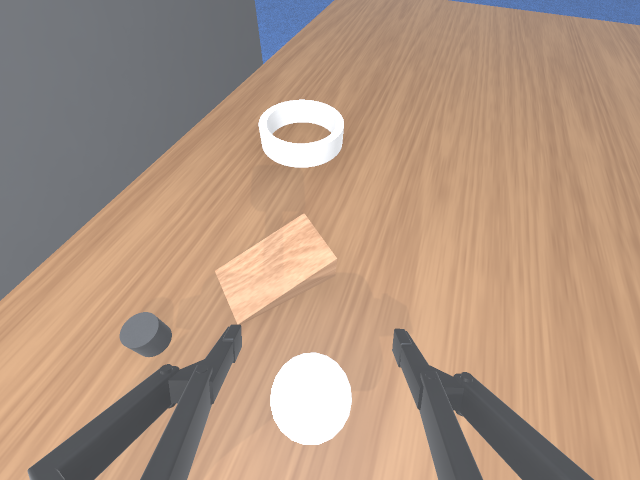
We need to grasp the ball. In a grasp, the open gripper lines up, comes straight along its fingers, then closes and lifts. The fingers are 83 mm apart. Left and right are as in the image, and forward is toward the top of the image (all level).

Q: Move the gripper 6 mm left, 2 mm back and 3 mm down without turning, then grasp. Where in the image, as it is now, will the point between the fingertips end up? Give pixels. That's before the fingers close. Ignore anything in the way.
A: [307, 343]

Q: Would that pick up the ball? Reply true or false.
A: false

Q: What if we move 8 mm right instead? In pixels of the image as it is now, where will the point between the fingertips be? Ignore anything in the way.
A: [331, 337]

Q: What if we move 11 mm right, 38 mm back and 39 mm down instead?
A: [335, 425]

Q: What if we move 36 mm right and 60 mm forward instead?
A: [371, 248]

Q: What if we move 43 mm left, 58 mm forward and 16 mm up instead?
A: [248, 235]
